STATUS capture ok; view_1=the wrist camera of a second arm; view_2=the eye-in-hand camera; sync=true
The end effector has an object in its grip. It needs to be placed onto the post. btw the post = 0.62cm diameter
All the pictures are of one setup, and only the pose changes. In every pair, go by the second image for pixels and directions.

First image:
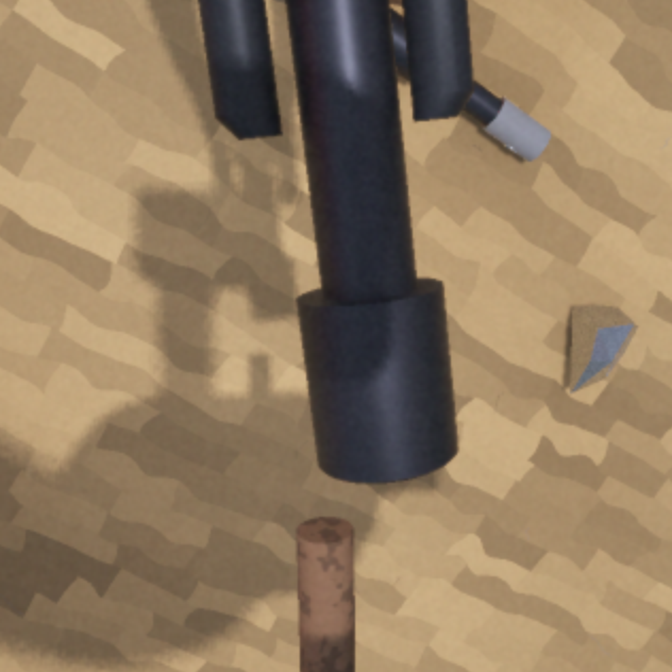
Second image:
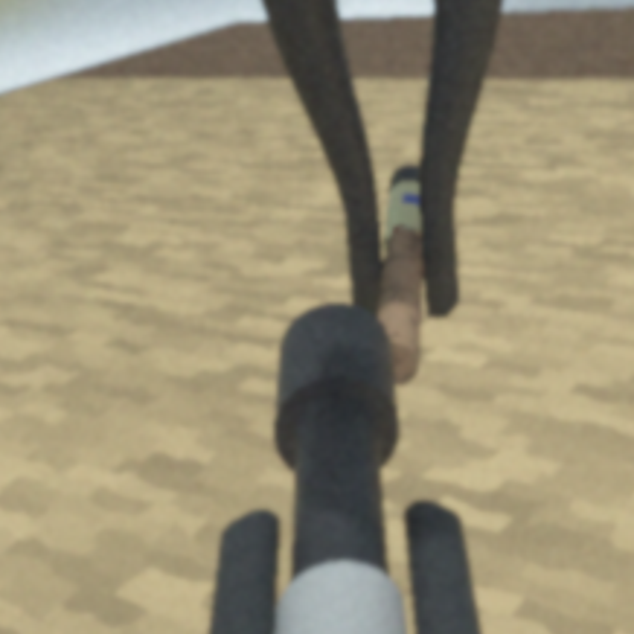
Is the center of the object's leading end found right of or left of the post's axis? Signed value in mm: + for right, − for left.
-7.7
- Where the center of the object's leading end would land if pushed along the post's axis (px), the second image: (344, 303)
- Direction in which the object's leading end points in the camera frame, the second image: [-0.08, -0.26, 0.96]

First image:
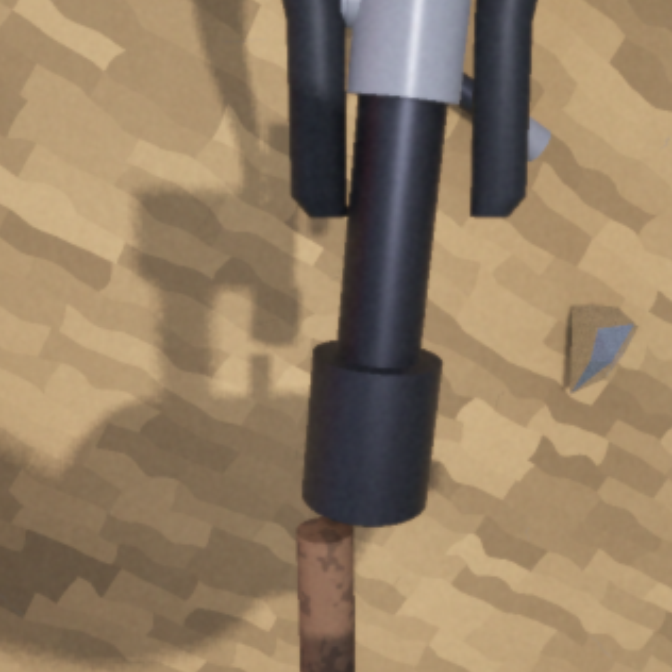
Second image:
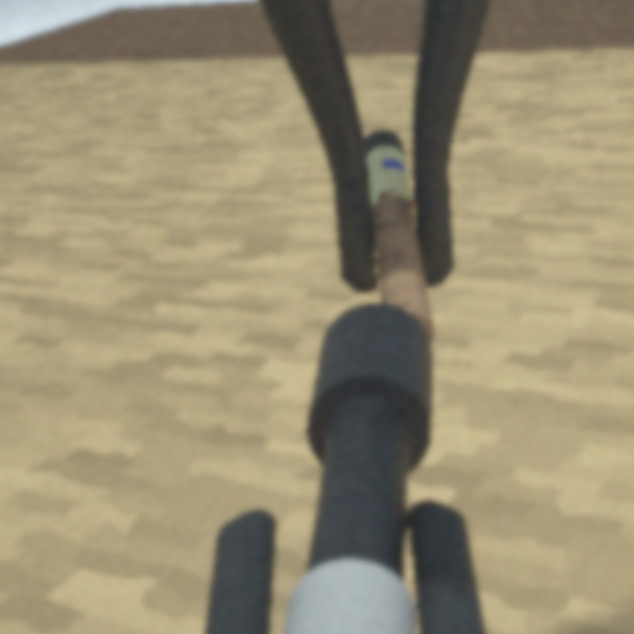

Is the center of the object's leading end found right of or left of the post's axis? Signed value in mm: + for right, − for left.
-4.2
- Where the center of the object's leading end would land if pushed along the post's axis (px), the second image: (375, 335)
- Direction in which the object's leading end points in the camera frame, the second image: [0.02, -0.26, 0.97]

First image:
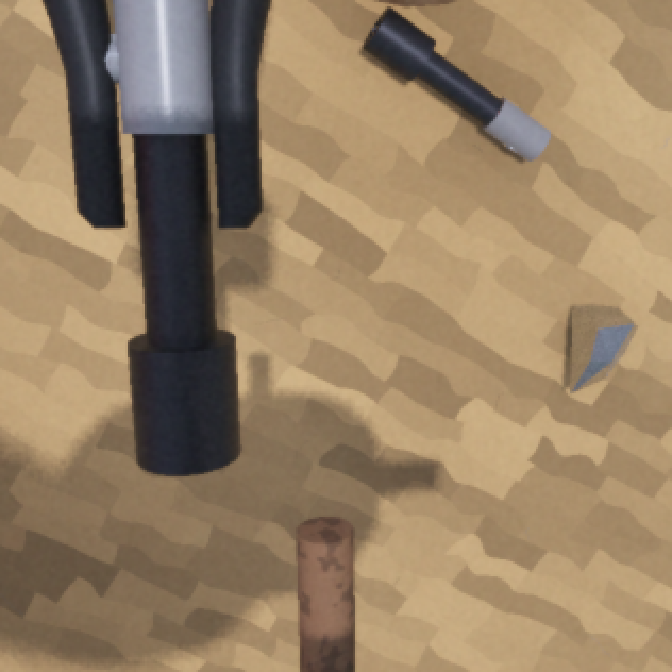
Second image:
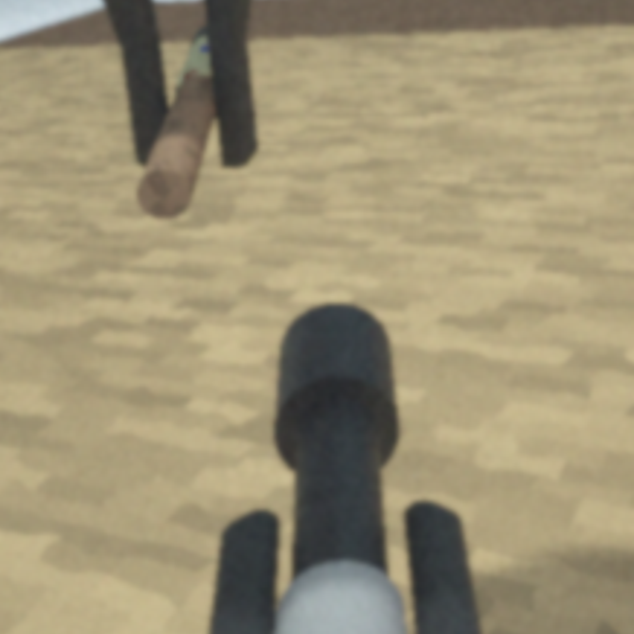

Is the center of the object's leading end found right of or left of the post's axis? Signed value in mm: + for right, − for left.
+21.8
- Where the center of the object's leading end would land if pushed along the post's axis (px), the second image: (335, 351)
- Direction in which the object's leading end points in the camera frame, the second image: [-0.08, -0.26, 0.96]

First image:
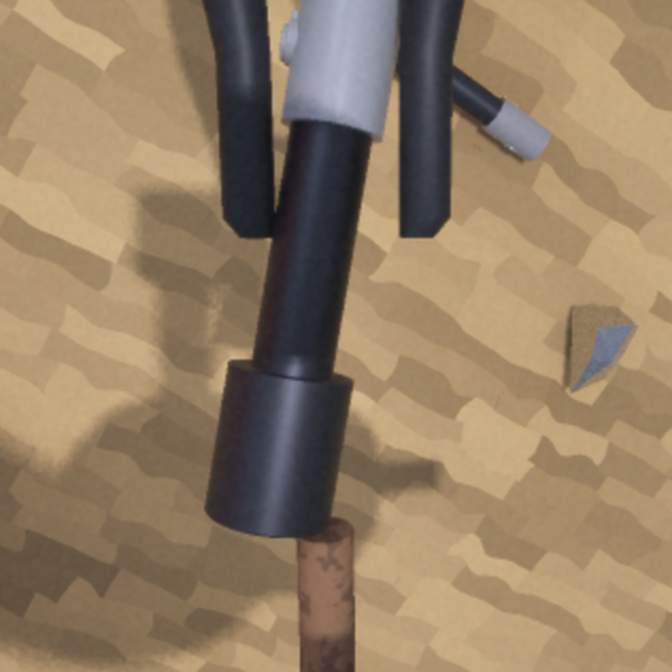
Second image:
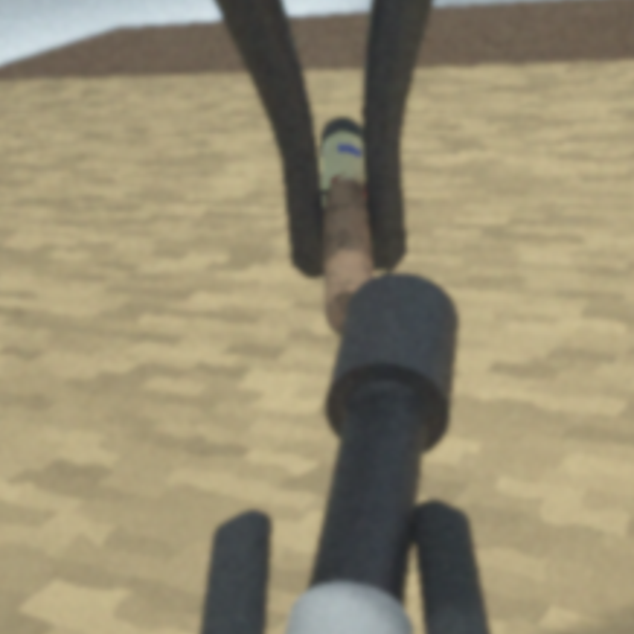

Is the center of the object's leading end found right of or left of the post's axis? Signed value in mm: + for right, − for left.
+6.1
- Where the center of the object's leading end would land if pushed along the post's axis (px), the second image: (402, 310)
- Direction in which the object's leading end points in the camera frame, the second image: [0.10, -0.40, 0.91]

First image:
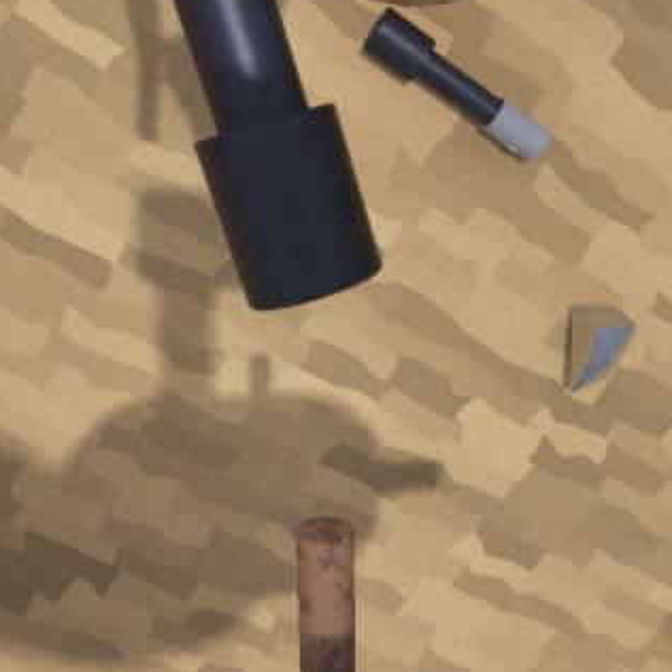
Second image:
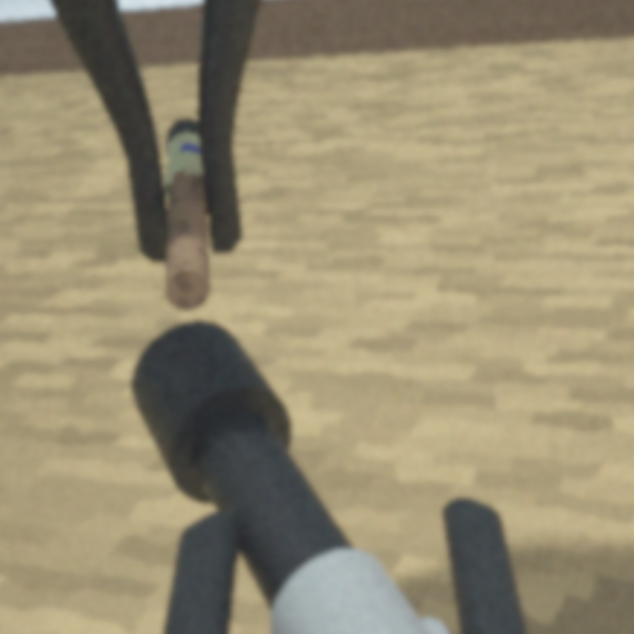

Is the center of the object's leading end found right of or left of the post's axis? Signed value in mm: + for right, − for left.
-0.1
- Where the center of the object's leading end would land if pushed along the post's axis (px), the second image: (187, 268)
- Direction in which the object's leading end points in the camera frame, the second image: [-0.46, -0.21, 0.86]
